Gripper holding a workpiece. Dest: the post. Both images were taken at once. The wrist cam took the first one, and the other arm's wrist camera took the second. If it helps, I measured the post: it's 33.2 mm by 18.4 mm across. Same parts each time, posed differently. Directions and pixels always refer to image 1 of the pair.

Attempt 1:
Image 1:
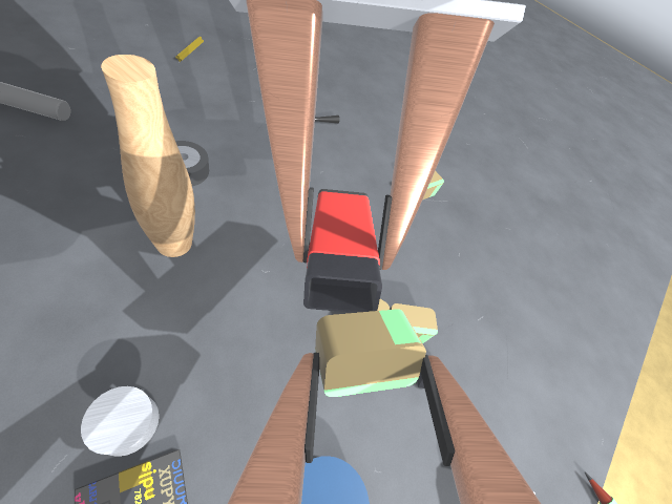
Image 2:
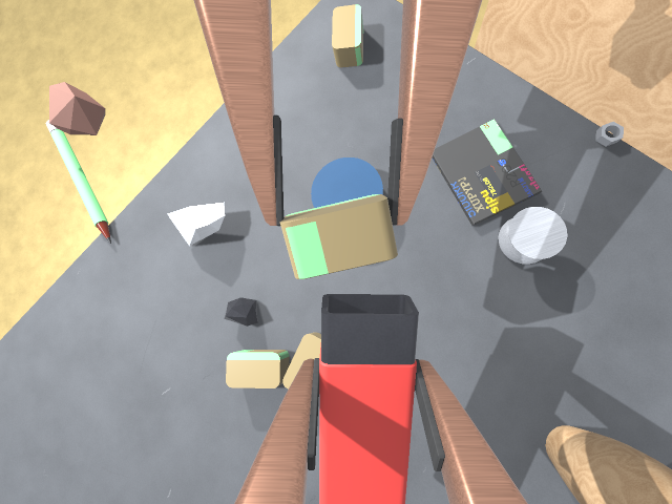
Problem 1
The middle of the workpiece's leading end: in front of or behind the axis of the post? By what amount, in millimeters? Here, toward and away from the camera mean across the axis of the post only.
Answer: 8.6 mm behind
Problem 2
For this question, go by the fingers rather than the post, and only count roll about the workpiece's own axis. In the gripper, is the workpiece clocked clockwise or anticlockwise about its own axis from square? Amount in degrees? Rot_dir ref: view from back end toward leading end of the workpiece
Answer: 4.1° clockwise
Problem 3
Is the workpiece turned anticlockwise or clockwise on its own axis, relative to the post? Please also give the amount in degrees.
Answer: 1.1° anticlockwise
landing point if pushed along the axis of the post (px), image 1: [358, 310]

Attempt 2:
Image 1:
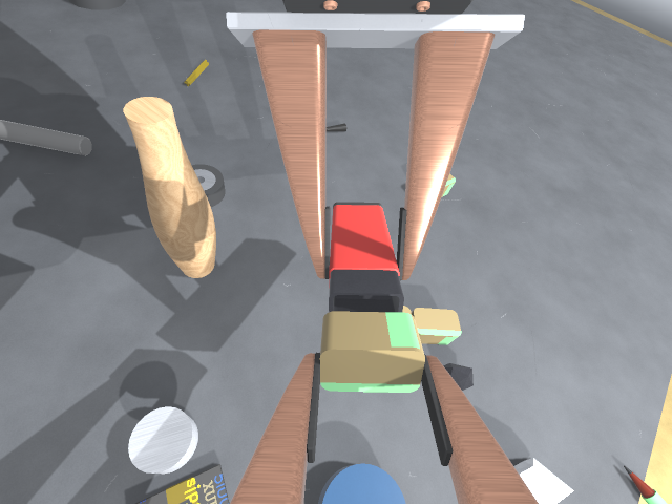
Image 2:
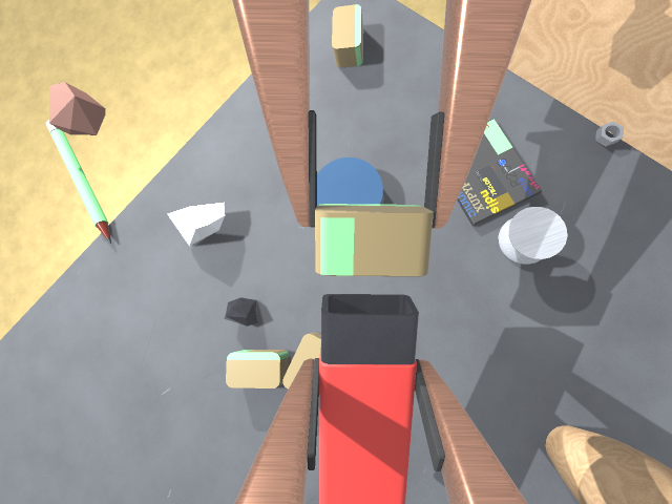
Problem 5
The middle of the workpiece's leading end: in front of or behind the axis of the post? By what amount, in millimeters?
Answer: 0.0 mm
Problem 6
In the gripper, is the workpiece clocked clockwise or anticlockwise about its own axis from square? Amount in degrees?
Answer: 0.0°
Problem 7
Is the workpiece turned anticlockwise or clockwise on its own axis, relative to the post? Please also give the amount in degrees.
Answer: 0.0°
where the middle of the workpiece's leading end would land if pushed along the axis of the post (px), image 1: [365, 309]

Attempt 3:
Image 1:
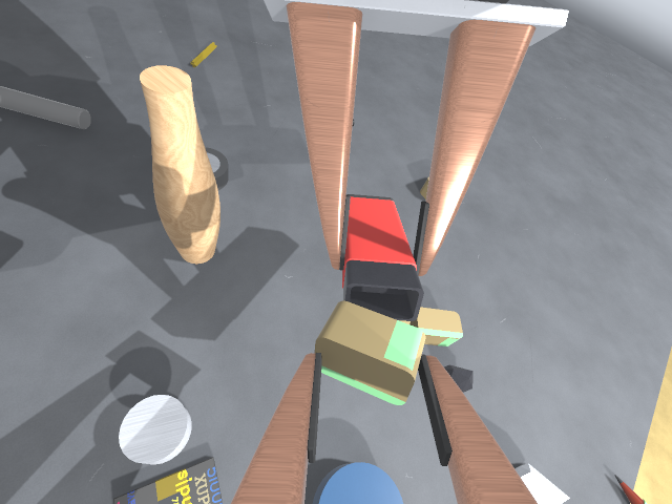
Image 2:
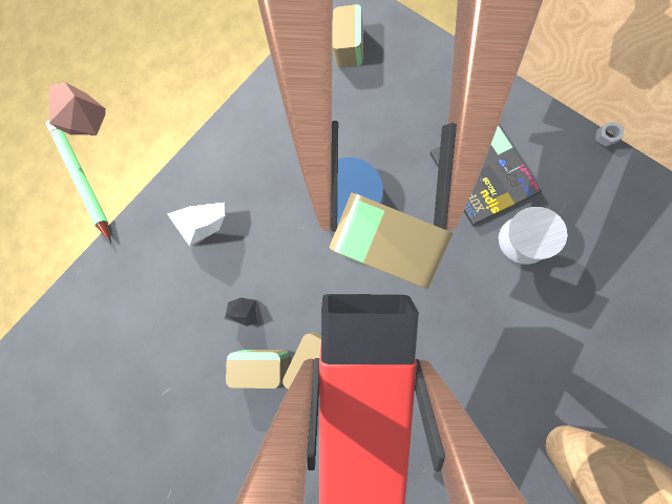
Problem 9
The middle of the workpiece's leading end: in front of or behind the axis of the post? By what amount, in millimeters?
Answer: 3.8 mm behind
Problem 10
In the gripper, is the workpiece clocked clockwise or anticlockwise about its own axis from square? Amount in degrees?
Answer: 5.4° clockwise
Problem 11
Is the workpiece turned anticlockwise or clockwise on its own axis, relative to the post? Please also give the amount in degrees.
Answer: 2.4° clockwise
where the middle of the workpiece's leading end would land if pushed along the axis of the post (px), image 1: [374, 310]

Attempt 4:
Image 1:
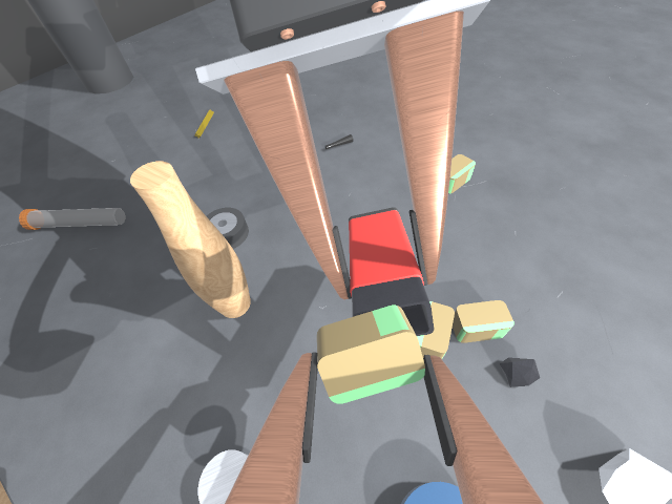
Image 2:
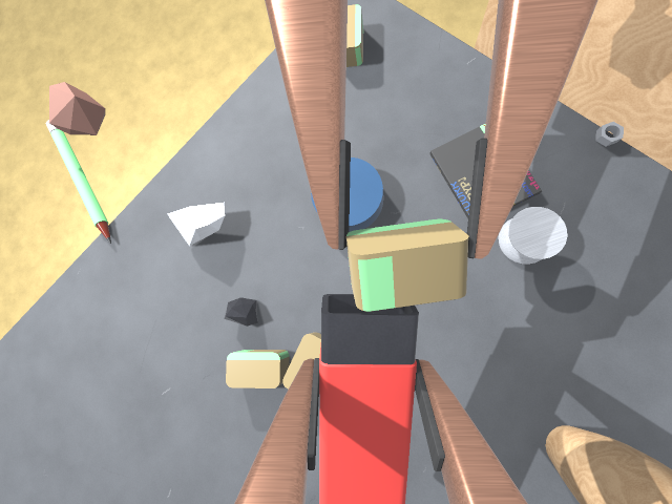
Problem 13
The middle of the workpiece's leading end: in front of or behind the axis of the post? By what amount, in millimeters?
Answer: 0.2 mm behind
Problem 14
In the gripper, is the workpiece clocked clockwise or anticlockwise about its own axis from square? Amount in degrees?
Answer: 17.8° anticlockwise
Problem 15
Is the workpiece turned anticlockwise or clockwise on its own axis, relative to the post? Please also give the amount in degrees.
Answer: 3.2° anticlockwise
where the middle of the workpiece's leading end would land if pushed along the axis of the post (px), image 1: [363, 327]

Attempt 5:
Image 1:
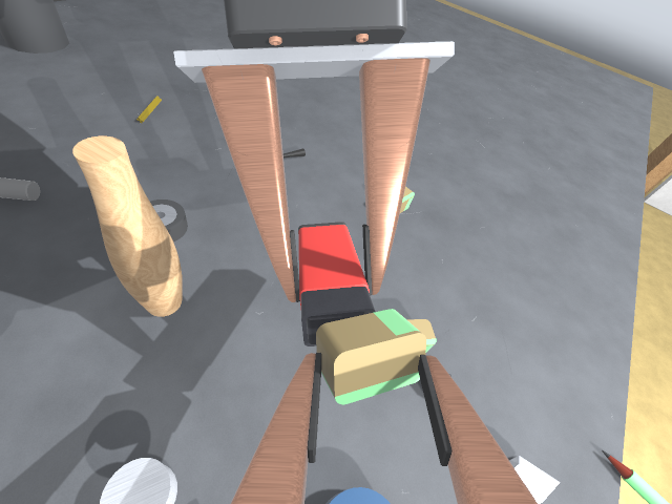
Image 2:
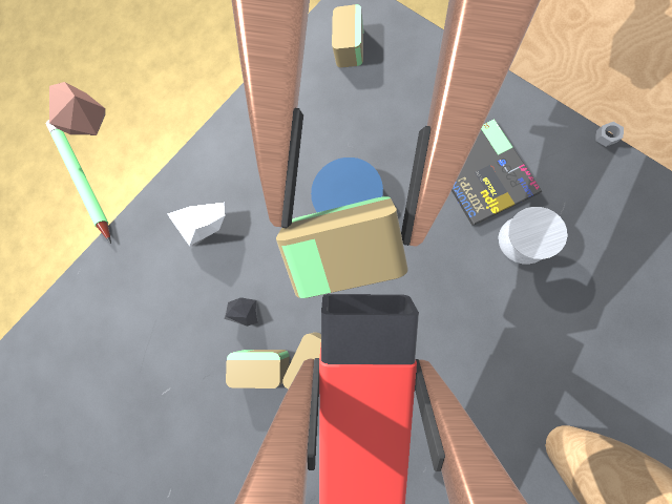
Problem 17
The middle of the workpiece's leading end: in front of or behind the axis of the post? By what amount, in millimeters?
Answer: 2.8 mm in front
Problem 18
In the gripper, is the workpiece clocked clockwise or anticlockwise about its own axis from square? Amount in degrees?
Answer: 2.4° anticlockwise
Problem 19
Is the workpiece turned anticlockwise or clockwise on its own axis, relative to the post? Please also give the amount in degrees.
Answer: 2.5° clockwise
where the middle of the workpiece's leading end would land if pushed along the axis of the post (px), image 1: [354, 319]

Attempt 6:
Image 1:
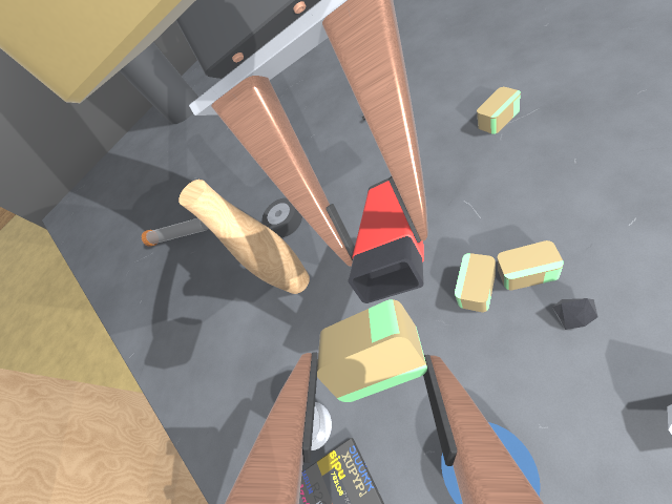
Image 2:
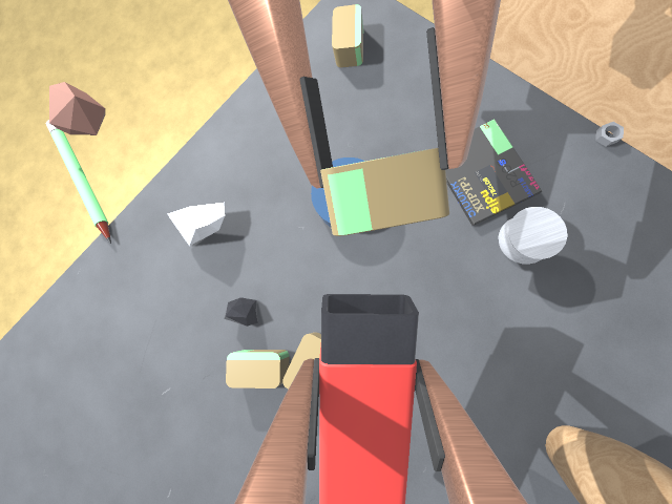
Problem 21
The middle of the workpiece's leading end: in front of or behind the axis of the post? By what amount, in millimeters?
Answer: 1.9 mm behind
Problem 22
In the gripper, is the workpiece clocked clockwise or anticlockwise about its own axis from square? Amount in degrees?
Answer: 32.0° anticlockwise
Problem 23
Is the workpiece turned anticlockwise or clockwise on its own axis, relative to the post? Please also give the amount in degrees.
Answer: 0.8° anticlockwise
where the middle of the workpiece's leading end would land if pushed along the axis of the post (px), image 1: [374, 284]
